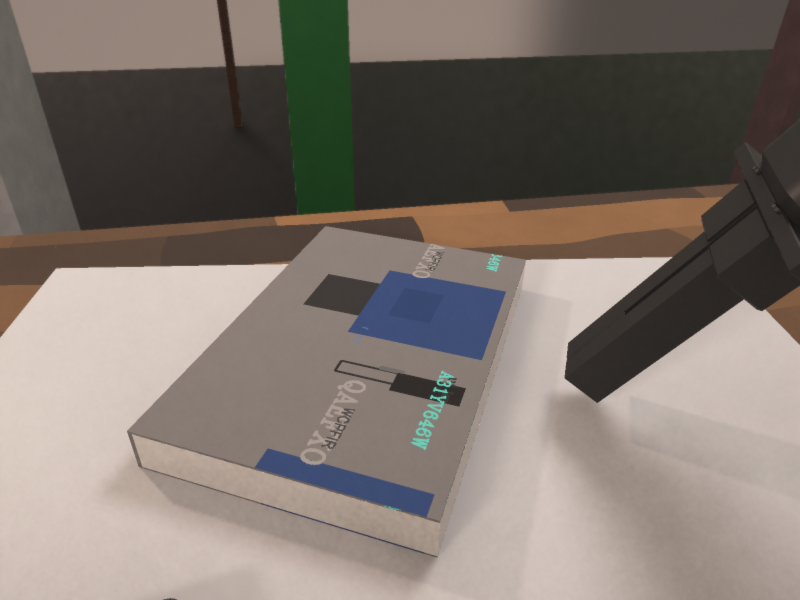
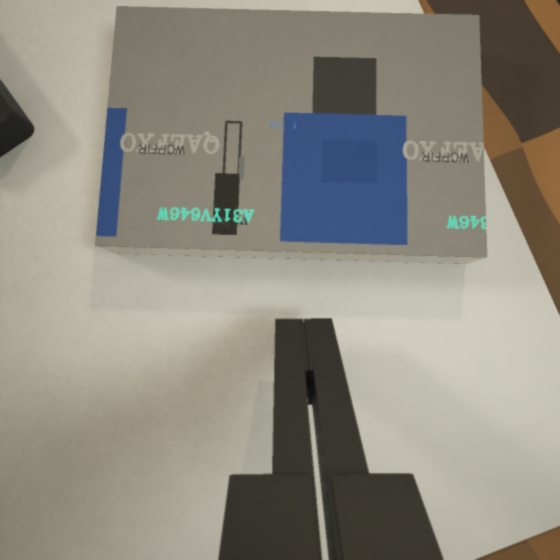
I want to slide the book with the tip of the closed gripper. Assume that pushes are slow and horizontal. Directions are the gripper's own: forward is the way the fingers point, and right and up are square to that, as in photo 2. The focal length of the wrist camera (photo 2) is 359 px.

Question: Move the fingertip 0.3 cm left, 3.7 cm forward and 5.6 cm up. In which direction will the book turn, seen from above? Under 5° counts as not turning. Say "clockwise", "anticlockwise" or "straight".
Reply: straight

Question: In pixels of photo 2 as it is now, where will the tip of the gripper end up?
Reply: [294, 194]

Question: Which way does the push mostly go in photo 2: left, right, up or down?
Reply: up

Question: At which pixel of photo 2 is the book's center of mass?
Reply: [293, 136]

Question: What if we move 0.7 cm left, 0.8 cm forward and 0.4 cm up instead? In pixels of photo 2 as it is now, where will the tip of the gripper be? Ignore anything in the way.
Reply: [288, 318]

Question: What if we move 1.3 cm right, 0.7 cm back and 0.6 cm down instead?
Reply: [333, 354]
